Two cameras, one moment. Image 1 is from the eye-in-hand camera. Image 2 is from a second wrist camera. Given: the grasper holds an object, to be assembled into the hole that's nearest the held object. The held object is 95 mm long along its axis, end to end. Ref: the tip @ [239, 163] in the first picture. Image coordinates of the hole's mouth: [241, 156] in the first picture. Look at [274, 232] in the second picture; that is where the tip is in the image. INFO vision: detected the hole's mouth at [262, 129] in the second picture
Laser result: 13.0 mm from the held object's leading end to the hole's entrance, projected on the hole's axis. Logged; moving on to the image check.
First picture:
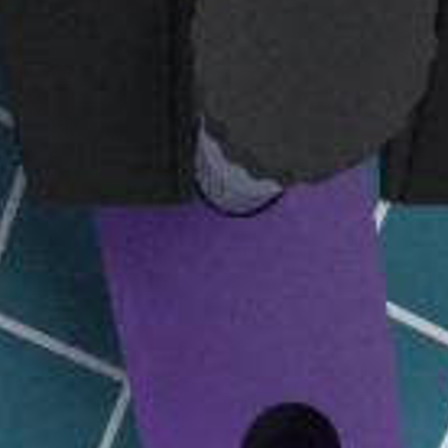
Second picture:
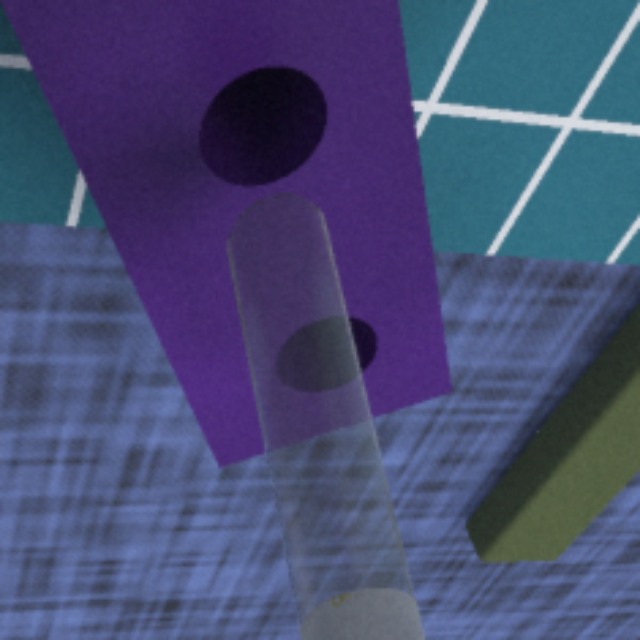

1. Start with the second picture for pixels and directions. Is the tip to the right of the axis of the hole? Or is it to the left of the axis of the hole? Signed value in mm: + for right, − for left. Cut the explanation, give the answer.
-0.9
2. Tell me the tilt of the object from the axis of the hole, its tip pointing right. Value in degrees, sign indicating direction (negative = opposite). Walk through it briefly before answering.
Tip at [274, 232]
30 mm back along its center line: [324, 465]
If it were straight, that would be at [322, 467]
The difference has a component of 2.0 px right
At about 10.93 px/mm, that's 2.0 / 10.93 = 0.2 mm
Its tail end leans asin(0.2 / 30) = 0° that way
Answer: 0
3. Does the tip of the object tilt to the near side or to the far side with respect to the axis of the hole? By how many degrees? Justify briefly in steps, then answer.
If it were straight, the object would be seen about 43° from end-on
It's seen about 43° from end-on
Its tail end leans 43 - 43 = 0°
Answer: 0 deg
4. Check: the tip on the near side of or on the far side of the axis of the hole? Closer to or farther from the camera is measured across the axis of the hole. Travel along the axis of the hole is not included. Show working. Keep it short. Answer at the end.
Tip at [274, 232], hole at [262, 129]
Gap along the axis ≈ 13.0 mm
Pushed straight in, it lands at [256, 143]
Its miss has a component of 11.6 px to the far side
Scale that way ≈ 8.12 px/mm
Offset = 11.6 / 8.12 = 1.4 mm
Answer: far side
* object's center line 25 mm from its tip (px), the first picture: [249, 146]
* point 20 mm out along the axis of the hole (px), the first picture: [248, 144]
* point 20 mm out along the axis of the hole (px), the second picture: [292, 269]
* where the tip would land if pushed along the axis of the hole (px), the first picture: [235, 170]
